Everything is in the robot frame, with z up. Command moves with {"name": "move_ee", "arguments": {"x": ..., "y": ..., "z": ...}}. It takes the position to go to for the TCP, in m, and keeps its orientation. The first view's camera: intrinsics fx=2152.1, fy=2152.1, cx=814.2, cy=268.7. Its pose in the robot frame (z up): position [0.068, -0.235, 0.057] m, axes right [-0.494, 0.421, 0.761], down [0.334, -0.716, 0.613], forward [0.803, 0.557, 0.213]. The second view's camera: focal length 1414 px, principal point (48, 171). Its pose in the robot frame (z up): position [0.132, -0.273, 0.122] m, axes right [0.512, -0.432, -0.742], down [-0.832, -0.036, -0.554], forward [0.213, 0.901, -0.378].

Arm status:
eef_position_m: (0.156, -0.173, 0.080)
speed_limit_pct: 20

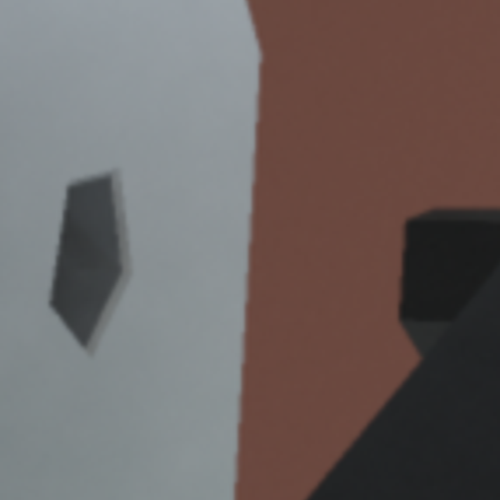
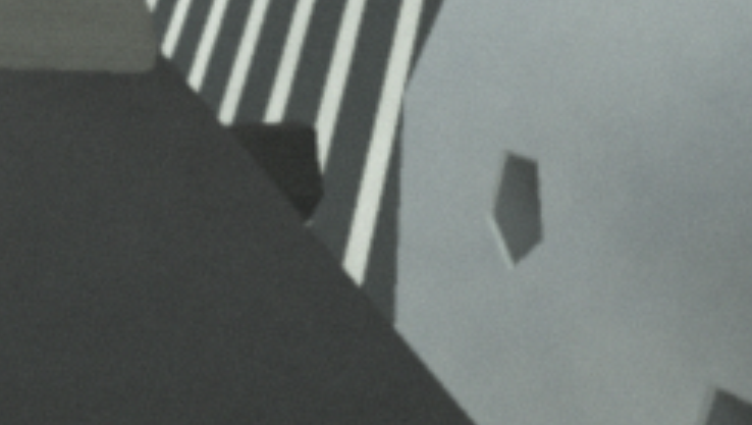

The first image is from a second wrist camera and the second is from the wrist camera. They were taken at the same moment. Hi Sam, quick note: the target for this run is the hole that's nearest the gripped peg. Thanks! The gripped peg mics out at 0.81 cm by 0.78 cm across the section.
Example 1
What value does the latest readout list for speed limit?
20%
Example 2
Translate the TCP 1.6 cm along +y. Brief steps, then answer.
Now at (0.156, -0.173, 0.080)
Move by (0.000, 0.016, 0.000)
x: 0.156 + 0.000 = 0.156
y: -0.173 + 0.016 = -0.157
z: 0.080 + 0.000 = 0.080
Final answer: {"name": "move_ee", "arguments": {"x": 0.156, "y": -0.157, "z": 0.080}}
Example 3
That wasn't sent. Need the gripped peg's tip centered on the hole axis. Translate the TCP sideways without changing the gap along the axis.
{"name": "move_ee", "arguments": {"x": 0.153, "y": -0.175, "z": 0.079}}
